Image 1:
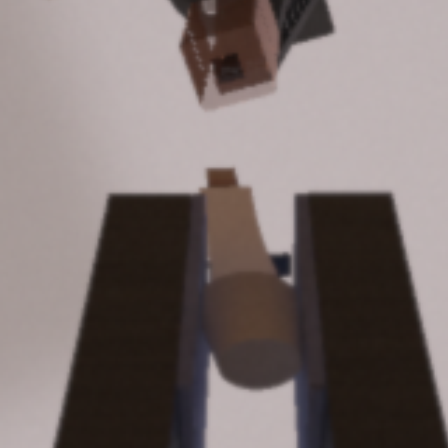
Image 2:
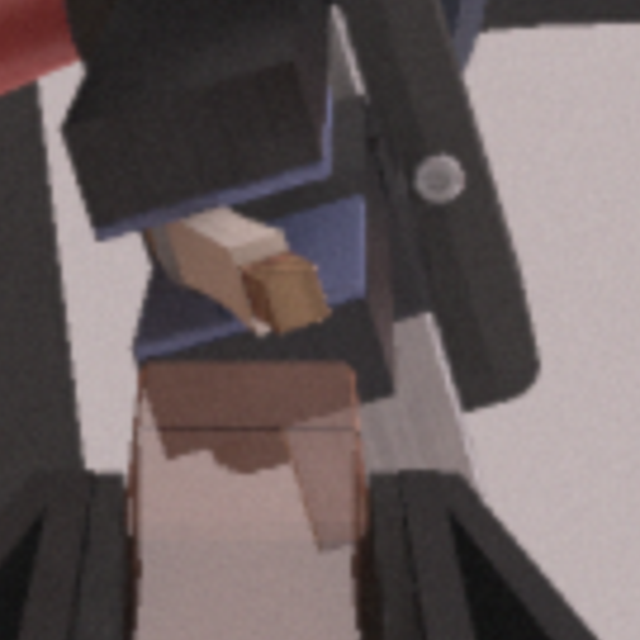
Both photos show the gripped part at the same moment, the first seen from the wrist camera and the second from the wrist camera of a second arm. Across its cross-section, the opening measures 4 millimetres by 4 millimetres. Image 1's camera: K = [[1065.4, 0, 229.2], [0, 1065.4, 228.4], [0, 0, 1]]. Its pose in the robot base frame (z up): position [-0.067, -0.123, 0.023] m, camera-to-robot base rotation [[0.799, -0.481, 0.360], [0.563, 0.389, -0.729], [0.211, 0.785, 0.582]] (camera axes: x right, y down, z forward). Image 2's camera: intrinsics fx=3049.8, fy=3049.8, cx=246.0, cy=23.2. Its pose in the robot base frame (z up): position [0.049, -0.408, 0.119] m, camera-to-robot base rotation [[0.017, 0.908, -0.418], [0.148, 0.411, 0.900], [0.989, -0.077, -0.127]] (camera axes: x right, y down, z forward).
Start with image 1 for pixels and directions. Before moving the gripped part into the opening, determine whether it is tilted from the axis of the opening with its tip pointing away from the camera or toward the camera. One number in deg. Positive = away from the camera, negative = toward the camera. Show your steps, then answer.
If it were straight, the gripped part would be seen about 29° from end-on
It's seen about 16° from end-on
Its rear end leans 29 - 16 = 13° toward the camera, so its tip points away from the camera
Answer: 13
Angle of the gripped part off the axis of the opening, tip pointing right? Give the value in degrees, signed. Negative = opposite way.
-5
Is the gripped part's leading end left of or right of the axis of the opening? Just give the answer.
Right
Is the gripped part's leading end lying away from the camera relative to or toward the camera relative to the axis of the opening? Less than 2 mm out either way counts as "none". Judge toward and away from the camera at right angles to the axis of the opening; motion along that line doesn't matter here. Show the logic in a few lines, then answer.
Image 1: tip at (220, 180), opening at (227, 68)
Image 2: tip at (296, 299), opening at (246, 462)
Let g be the gap along the axis, d the offset away from image 1's camera, and s the offset to the right in image 1
s ≈ 1.4 mm
In image 1 it looks 13.9 mm out along the axis: 0.39 g + 0.92 d - 0.01 s = 13.9
In image 2 it looks 3.2 mm across the axis (right is positive): 0.9 d + 0.44 s = 3.2
Solving: g = 28.9 mm, d = 2.9 mm
Answer: Away
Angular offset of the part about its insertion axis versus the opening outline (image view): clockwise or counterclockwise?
clockwise
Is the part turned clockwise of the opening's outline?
Yes.
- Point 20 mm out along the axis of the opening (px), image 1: (218, 127)
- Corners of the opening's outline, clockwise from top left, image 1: (210, 60), (236, 52), (244, 77), (219, 84)
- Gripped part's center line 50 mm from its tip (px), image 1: (255, 343)
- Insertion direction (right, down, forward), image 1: [0.06, -0.51, 0.86]
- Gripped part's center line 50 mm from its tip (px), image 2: (177, 227)
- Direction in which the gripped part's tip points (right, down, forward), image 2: [0.18, 0.03, -0.98]
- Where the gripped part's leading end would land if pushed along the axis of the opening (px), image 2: (305, 461)
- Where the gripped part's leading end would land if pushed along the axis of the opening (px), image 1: (234, 88)
